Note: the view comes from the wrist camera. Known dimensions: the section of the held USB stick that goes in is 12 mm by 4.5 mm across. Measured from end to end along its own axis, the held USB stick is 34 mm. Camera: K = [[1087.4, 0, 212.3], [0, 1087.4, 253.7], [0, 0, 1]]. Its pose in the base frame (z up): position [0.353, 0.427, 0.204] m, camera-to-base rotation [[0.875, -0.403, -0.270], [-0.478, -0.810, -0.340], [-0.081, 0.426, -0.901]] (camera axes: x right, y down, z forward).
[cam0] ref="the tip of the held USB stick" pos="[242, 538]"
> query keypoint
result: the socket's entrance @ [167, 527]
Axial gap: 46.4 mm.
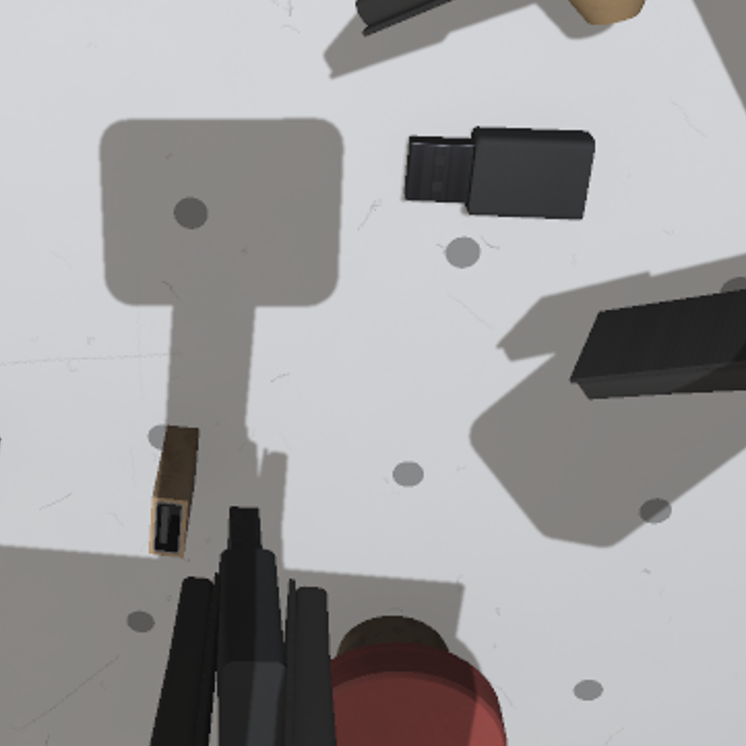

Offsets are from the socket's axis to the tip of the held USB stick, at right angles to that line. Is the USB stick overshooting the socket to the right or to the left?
right
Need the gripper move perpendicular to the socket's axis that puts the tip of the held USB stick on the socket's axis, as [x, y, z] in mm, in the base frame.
[-33.4, -24.2, 0.0]
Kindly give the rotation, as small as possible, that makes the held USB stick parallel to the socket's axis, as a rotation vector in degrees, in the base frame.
[-1, -5, 0]
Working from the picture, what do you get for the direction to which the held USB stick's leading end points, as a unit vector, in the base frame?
[-0.09, 0.02, -1.00]
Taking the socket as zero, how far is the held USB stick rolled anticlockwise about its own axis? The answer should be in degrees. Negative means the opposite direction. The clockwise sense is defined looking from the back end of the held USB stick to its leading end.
+2
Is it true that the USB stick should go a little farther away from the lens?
Yes
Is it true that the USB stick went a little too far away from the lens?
No
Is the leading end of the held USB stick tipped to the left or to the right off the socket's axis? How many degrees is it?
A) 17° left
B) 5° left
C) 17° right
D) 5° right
B
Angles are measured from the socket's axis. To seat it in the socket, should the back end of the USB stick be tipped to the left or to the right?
left
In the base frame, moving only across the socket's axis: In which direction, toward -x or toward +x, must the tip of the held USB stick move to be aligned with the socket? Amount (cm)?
3.3 cm -x
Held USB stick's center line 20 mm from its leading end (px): [247, 632]
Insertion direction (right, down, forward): [0.08, -0.43, 0.90]
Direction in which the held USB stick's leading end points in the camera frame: [-0.01, -0.40, 0.92]
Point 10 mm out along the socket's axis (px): [162, 560]
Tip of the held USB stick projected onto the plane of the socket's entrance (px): [256, 377]
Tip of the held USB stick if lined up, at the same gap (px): [135, 707]
